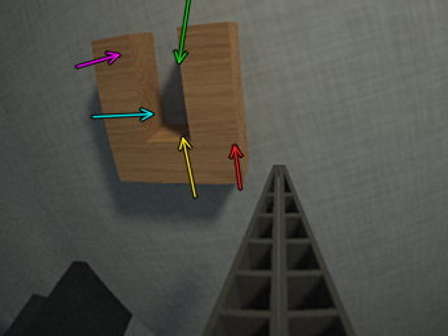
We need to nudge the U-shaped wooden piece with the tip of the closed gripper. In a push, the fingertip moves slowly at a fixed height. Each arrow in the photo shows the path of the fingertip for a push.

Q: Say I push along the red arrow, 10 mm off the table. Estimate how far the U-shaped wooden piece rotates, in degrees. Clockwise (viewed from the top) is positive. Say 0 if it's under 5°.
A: -13

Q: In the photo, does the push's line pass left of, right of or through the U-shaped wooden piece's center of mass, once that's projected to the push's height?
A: Right of it

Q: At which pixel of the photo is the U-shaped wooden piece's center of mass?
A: (173, 111)
